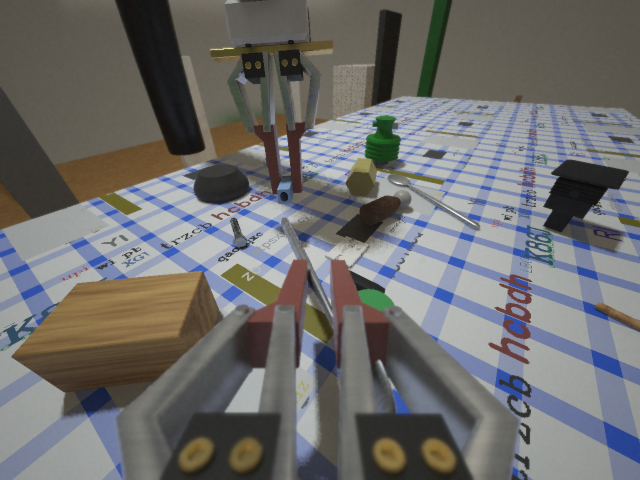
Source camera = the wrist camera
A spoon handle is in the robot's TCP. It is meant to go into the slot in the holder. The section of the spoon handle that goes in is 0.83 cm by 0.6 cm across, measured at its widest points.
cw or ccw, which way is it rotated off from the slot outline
cw
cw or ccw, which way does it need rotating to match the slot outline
ccw
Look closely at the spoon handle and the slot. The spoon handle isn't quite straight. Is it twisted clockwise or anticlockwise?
clockwise
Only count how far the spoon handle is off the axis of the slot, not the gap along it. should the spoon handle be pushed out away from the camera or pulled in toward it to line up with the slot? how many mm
pulled in toward the camera, 8 mm
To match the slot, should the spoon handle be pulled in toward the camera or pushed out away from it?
Pulled in
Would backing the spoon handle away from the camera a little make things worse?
Yes
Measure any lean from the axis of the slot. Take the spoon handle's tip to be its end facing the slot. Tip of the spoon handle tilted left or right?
Left
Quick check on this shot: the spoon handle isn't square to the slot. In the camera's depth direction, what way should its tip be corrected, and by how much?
Toward the camera, 7°
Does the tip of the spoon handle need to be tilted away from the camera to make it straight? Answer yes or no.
no
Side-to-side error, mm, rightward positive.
5 mm
